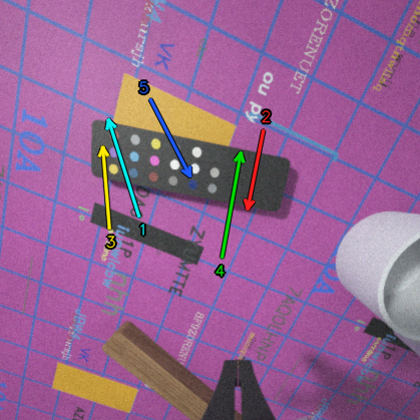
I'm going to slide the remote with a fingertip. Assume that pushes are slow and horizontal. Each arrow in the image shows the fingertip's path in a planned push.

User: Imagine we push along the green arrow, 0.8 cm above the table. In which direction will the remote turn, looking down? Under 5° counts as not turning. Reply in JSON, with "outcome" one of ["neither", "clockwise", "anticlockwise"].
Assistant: {"outcome": "anticlockwise"}
